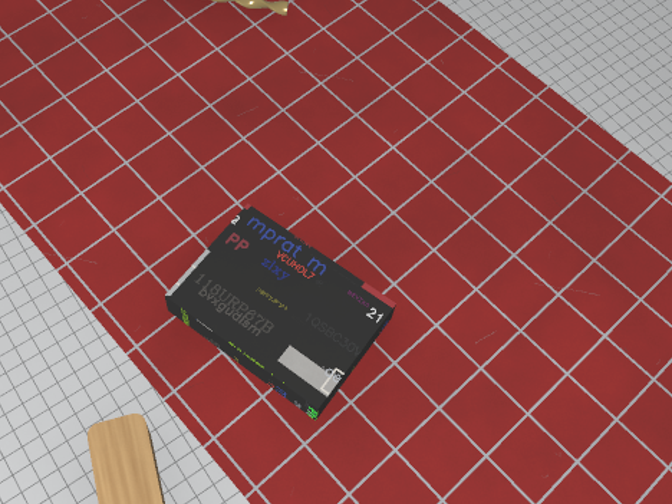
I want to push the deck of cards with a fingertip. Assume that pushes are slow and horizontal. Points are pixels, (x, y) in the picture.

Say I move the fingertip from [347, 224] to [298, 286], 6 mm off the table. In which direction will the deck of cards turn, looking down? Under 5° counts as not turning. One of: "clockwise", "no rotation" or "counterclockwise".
no rotation
